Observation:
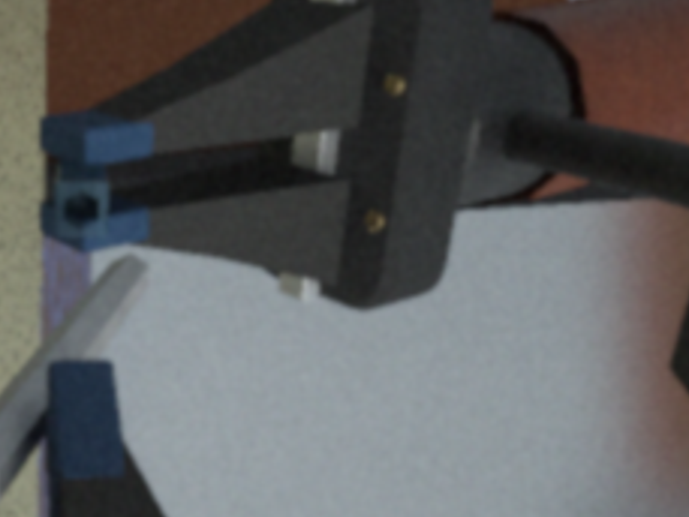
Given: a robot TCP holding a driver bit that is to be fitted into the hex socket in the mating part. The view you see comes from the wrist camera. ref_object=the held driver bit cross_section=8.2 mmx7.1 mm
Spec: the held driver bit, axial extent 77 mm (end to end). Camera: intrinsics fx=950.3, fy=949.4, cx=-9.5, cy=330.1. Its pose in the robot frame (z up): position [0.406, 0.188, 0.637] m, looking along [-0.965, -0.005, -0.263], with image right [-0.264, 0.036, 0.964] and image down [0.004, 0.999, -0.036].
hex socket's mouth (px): (81,210)
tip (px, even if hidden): (130,273)
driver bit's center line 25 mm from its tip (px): (93,321)
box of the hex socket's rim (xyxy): [63, 191, 99, 229]
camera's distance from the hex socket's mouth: 19.9 cm
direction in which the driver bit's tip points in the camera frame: [0.37, -0.37, 0.85]
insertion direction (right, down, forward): [0.09, -0.40, 0.91]
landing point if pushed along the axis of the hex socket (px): (126,232)
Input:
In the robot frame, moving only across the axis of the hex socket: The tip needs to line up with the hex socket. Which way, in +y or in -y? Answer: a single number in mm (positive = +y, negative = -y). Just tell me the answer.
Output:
-4.8
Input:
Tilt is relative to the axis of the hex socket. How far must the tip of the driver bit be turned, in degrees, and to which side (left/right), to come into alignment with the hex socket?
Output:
16 degrees, left
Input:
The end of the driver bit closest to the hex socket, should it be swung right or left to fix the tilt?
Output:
It should be swung left.
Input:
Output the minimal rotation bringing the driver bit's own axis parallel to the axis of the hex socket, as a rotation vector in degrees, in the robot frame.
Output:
[6, -15, 3]
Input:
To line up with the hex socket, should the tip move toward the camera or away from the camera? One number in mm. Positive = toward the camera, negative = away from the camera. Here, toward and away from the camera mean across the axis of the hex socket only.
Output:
5.4
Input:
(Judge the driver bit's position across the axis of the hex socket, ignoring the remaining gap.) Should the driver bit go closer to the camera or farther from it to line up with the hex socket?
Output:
Closer
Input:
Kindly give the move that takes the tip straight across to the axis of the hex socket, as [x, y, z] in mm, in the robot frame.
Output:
[3.4, -4.8, -8.6]
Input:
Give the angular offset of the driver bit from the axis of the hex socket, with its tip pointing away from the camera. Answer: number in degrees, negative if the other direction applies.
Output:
2
